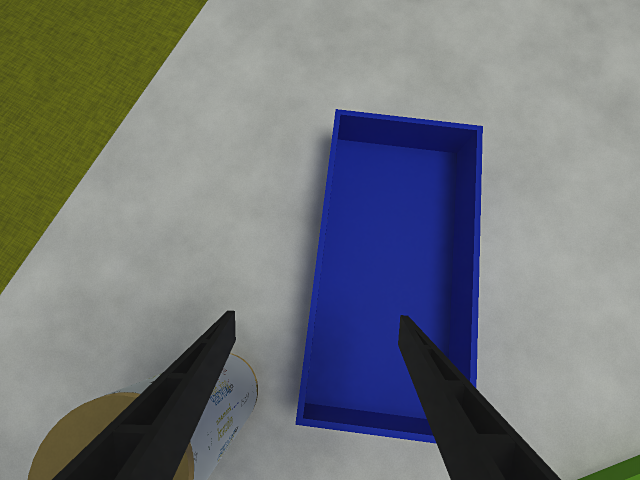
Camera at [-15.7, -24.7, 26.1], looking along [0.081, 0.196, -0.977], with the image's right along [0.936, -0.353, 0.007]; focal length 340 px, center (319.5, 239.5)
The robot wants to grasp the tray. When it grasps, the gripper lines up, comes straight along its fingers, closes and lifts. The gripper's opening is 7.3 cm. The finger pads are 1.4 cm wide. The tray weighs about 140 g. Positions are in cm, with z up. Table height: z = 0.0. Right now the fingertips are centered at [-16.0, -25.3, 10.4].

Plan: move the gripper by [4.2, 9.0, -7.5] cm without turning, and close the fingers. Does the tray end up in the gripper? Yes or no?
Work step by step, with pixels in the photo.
Open fingertips: [277, 181] and [378, 184]
Their height above the table: 2.9 cm
Way in: clear.
The fingers overlap it by 1.4 cm from their tips.
Width at the pads: 0.5 cm
Once gripped, the pads press on it head-on.
Weight: about 140 g
Center of mass: [389, 266]
The pads can hold that.
Answer: Yes
